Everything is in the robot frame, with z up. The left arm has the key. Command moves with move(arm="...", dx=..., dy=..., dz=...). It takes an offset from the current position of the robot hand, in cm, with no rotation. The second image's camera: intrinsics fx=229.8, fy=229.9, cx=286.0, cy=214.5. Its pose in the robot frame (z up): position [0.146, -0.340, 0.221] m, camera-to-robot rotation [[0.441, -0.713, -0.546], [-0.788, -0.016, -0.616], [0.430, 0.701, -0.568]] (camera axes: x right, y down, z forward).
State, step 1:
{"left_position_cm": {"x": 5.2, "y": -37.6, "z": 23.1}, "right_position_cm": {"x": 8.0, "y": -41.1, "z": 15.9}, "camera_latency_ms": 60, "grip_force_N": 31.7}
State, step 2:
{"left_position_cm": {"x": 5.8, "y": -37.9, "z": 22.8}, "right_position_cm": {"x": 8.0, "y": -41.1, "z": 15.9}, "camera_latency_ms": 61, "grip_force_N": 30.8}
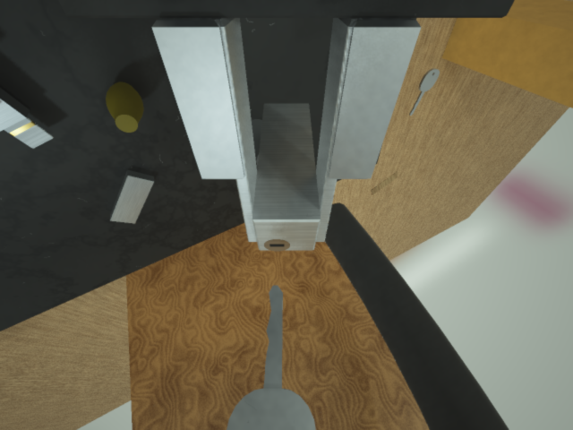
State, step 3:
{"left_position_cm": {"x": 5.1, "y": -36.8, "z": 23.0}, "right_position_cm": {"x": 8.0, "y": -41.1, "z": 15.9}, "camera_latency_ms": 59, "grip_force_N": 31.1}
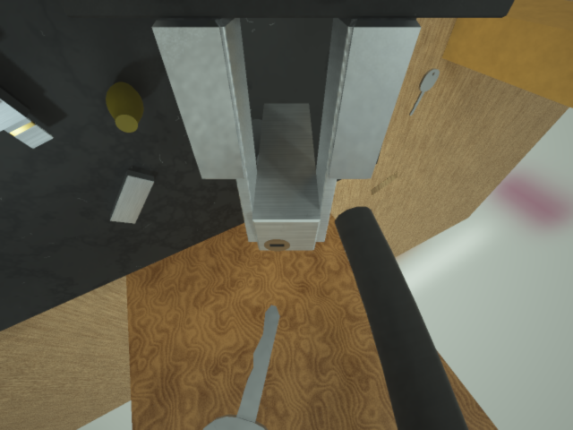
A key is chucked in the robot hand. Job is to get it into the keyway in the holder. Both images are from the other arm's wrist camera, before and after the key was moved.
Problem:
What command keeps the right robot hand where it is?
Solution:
move(arm="right", dx=0.0, dy=0.0, dz=0.0)
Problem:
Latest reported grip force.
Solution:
31.1 N
